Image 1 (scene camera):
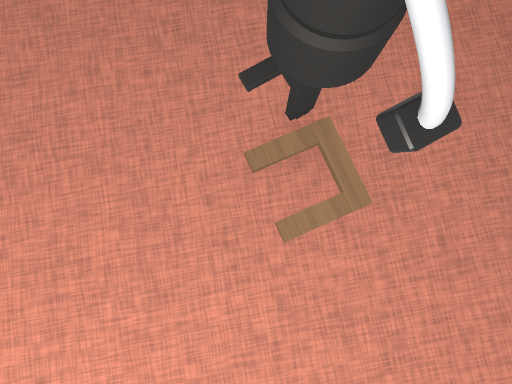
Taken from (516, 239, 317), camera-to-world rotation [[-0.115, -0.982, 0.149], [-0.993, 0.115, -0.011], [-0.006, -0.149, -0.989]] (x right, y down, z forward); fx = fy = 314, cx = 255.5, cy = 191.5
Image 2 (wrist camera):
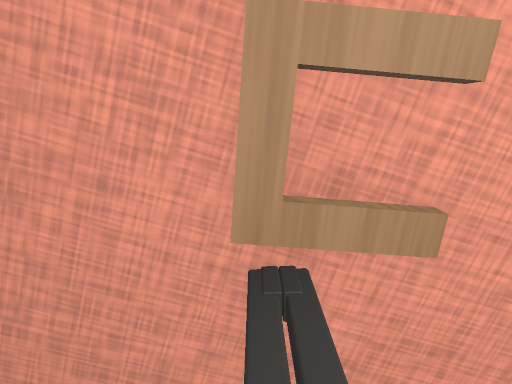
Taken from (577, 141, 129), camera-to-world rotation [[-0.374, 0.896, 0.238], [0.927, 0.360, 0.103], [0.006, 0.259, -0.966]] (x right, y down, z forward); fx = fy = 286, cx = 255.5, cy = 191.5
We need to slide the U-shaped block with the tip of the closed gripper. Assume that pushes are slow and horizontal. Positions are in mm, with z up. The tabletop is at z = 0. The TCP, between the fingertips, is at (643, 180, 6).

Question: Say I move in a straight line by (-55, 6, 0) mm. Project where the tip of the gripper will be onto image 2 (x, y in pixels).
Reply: (340, 181)

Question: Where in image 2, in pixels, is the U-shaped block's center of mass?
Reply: (329, 139)

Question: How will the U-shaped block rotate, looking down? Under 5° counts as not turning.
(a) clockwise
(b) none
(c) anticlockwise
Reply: c

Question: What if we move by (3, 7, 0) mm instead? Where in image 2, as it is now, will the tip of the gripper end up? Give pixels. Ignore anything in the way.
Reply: (288, 289)
